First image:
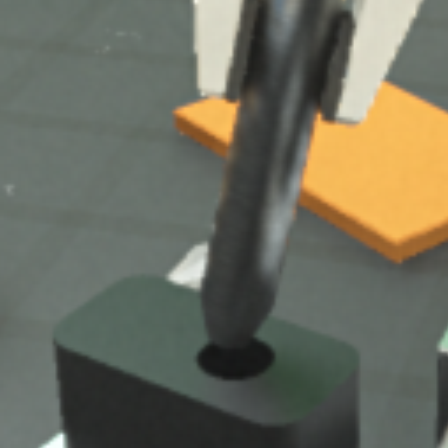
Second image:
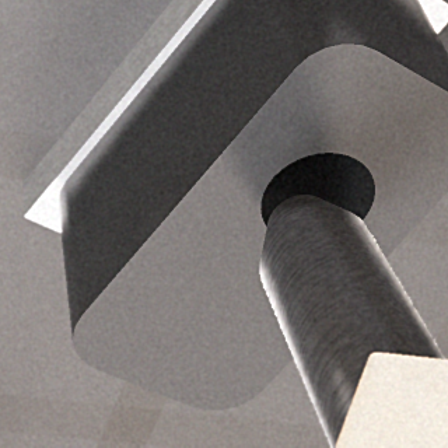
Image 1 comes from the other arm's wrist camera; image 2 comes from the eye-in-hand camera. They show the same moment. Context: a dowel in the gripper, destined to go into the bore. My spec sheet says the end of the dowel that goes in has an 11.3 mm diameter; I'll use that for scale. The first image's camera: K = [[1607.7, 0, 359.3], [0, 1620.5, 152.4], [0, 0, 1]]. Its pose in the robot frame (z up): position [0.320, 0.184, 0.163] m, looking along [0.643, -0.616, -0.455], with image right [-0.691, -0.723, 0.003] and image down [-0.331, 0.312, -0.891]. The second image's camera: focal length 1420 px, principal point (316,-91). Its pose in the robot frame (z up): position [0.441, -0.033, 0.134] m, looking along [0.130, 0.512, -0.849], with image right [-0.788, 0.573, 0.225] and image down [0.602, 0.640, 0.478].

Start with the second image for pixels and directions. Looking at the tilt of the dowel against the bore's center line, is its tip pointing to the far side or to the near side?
far side

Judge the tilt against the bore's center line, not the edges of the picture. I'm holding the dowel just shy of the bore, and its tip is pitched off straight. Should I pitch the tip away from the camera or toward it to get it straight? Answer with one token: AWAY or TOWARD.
TOWARD

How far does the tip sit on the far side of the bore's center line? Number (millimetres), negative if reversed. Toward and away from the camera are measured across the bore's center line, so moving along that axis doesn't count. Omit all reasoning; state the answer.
0.2

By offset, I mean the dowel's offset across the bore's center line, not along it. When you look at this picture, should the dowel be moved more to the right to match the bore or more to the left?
right

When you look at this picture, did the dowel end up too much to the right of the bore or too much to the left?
left

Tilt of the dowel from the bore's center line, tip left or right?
left

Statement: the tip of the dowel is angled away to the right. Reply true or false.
false
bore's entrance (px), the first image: (235,357)
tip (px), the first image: (228,335)
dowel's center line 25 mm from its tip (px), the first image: (259,191)
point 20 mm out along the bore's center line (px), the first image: (231,240)
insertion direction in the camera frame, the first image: [0.00, 0.89, 0.45]
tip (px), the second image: (300,225)
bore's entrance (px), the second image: (318,199)
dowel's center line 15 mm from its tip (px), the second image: (341,307)
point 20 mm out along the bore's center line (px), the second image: (369,347)
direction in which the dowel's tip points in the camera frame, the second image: [-0.25, -0.28, 0.93]
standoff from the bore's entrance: 2.4 mm
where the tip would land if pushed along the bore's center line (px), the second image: (295,209)
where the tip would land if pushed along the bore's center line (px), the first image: (229,349)
